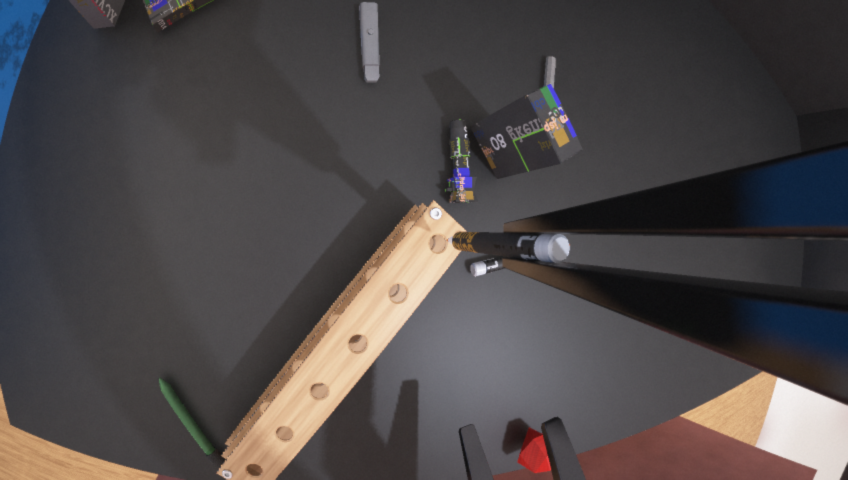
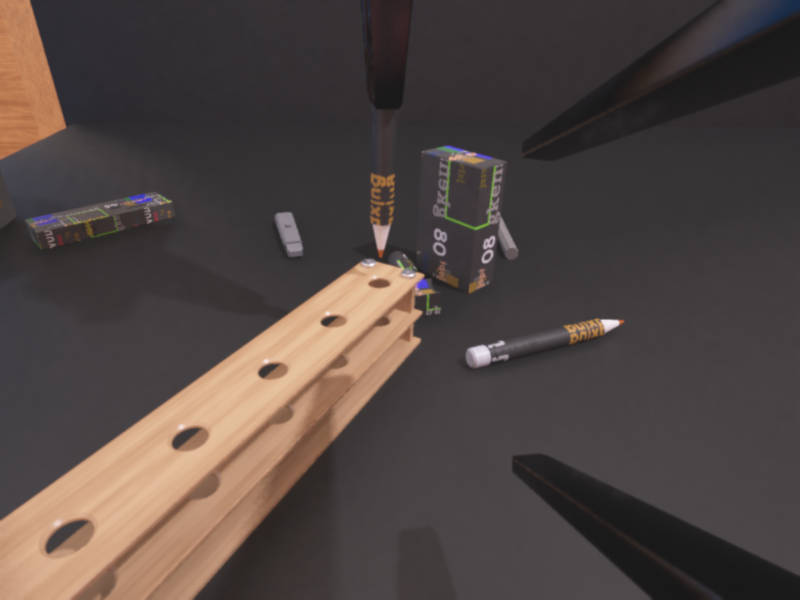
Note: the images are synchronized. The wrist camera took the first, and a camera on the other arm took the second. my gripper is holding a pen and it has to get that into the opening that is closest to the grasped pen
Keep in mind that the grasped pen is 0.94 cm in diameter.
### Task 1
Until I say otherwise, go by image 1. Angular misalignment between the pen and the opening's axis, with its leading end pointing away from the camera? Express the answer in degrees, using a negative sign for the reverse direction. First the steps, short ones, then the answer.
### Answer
Leading end at (447, 240)
50 mm back along its center line: (494, 243)
If it were straight, that would be at (493, 243)
The difference has a component of 1.8 px away from the camera
At about 2.07 px/mm, that's 1.8 / 2.07 = 0.9 mm
Its back end leans asin(0.9 / 50) = 1° that way, so its leading end points towards the camera
Answer: -1

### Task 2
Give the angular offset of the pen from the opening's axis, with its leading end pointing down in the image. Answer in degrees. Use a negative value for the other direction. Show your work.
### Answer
Leading end at (447, 240)
50 mm back along its center line: (494, 243)
If it were straight, that would be at (493, 243)
The difference has a component of 0.5 px down in the image
At about 2.41 px/mm, that's 0.5 / 2.41 = 0.2 mm
Its back end leans asin(0.2 / 50) = 0° that way
Answer: 0

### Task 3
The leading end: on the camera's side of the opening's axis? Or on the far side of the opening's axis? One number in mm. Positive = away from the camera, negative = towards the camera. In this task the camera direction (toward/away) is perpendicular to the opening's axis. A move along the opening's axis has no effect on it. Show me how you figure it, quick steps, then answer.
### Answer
Image 1: leading end at (447, 240), opening at (438, 243)
Image 2: leading end at (380, 257), opening at (379, 281)
Let g be the gap along the axis, d the offset away from image 1's camera, and s the offset downward in image 1
s ≈ -2.2 mm
In image 1 it looks 4.7 mm out along the axis: 0.36 g + 0.93 d + 0.01 s = 4.7
In image 2 it looks 10.9 mm out along the axis: 0.88 g + 0.05 d - 0.47 s = 10.9
Solving: g = 11.2 mm, d = 0.8 mm
Answer: 0.8
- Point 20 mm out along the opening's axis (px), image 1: (451, 244)
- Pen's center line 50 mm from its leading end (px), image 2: (383, 141)
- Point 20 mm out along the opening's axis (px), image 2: (379, 240)
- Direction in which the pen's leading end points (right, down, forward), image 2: [-0.04, 0.86, 0.50]
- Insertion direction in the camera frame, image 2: [-0.02, 0.86, 0.50]
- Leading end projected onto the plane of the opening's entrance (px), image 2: (380, 279)
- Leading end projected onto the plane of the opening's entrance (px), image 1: (439, 239)
